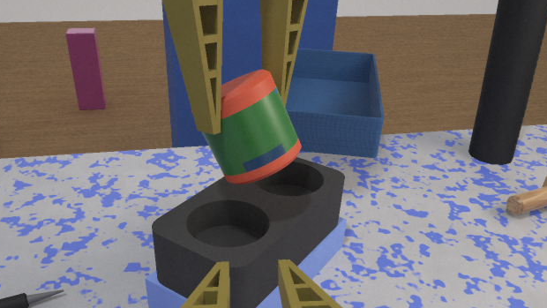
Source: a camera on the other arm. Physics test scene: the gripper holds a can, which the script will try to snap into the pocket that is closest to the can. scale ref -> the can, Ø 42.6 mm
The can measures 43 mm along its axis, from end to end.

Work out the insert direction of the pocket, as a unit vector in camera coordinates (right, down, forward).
[-0.02, 0.83, 0.56]
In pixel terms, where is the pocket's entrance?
(228, 221)
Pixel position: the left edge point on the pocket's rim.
(186, 220)
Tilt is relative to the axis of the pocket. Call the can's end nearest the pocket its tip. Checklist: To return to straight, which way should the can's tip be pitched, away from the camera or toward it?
The tip should be pitched 9.0° away from the camera.
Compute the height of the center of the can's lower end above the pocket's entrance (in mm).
30 mm
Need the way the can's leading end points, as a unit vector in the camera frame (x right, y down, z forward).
[0.42, 0.82, 0.38]
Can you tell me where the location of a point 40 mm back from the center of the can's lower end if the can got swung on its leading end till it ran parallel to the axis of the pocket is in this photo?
(268, 89)
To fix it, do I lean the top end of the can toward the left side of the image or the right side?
Right side
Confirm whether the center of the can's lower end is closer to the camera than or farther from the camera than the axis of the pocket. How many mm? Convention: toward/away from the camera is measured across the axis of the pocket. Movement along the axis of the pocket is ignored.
farther, 9 mm
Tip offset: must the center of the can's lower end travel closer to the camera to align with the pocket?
yes
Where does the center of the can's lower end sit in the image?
(264, 164)
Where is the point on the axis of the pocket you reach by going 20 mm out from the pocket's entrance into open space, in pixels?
(228, 189)
